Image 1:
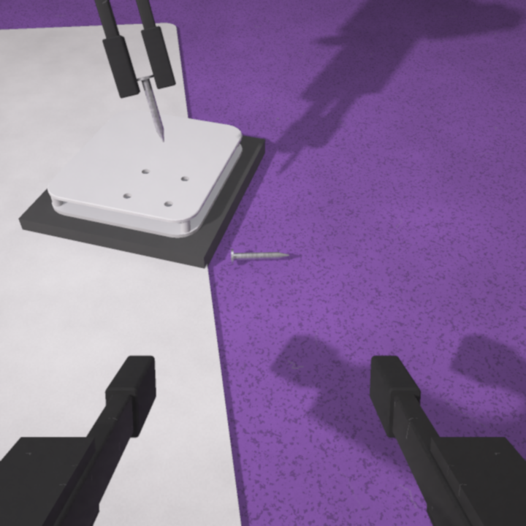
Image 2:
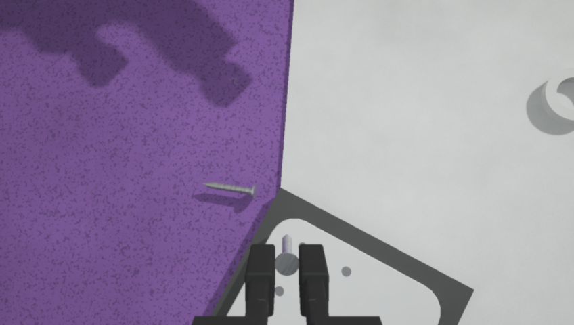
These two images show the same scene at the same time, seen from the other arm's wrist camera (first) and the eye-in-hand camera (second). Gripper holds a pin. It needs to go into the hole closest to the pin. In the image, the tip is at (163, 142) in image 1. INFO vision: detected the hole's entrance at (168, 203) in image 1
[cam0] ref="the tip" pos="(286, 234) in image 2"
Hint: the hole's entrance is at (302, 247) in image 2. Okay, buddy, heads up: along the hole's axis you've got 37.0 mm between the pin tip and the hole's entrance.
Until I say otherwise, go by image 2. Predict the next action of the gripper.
Swing the pin's rear end 9 degrees left and 24 degrees up in the image, pivoting on its tip. Move the pin 1.1 mm right and 3.1 mm down in the image. Then push it straight in.
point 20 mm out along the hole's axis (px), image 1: (164, 170)
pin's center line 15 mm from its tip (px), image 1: (153, 108)
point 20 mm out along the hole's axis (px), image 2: (296, 245)
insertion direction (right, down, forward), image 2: [0.16, 0.22, 0.96]
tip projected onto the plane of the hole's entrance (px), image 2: (300, 240)
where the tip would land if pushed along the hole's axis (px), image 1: (171, 207)

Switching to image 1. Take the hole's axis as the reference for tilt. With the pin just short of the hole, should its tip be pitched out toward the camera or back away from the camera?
Back away from the camera

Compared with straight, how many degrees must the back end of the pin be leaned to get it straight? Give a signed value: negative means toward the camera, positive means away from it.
-24°
